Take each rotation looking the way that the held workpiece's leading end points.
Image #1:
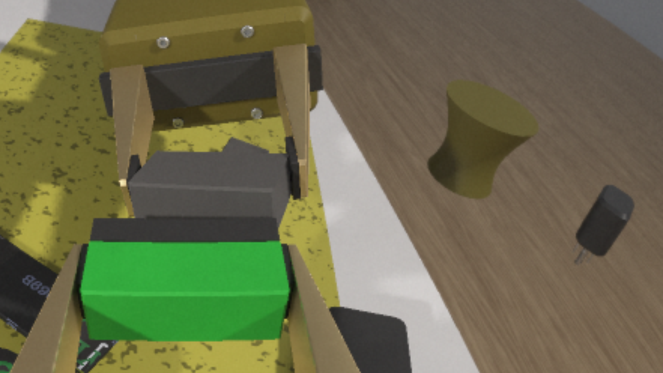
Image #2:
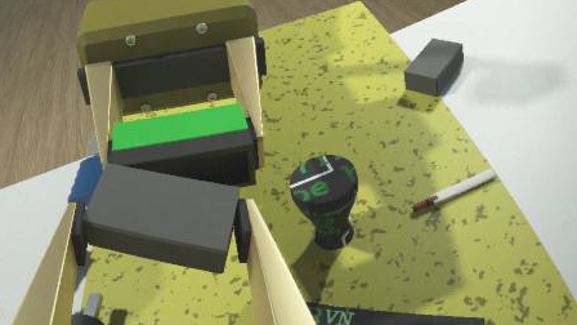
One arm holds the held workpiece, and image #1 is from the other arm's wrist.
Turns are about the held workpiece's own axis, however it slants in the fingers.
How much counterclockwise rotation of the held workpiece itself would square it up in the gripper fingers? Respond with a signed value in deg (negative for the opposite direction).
-2

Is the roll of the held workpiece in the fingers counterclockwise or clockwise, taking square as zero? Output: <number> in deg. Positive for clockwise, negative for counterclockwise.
-2
